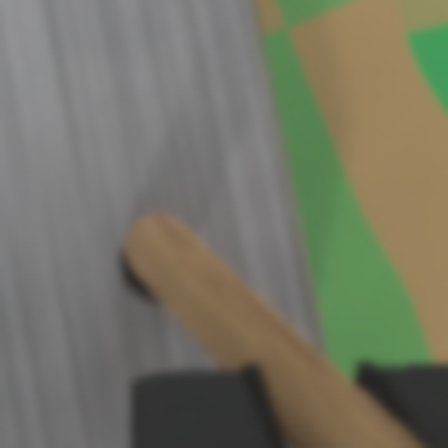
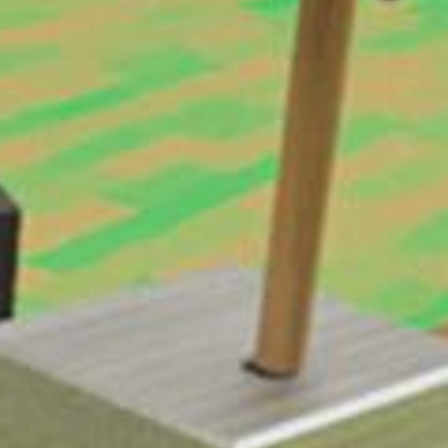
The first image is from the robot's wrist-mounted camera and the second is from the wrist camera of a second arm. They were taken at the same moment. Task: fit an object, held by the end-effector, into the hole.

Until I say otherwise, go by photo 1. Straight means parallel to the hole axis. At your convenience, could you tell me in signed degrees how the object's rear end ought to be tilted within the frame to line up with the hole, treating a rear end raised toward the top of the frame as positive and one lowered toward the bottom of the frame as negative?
+8°
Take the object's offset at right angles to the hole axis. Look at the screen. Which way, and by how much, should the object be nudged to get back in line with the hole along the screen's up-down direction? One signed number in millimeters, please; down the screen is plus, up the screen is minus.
+1 mm
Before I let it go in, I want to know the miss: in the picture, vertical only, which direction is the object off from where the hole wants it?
Up
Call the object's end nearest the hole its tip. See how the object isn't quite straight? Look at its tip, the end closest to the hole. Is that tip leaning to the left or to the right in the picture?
Left
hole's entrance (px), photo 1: (159, 262)
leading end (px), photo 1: (158, 247)
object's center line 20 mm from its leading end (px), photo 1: (226, 316)
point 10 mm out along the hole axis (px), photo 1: (168, 276)
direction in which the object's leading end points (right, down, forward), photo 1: [-0.08, 0.01, 1.00]
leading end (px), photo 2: (279, 359)
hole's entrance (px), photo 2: (270, 367)
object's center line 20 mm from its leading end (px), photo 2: (307, 157)
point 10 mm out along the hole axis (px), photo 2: (284, 260)
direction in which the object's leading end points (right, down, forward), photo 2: [-0.04, 0.77, 0.64]
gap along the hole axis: 1 mm
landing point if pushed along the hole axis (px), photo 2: (279, 365)
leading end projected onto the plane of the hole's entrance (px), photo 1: (158, 246)
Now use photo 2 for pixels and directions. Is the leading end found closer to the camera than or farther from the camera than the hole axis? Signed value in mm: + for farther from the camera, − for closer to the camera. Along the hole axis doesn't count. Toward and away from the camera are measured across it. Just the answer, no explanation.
1
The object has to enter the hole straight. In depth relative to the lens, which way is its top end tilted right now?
Toward the lens
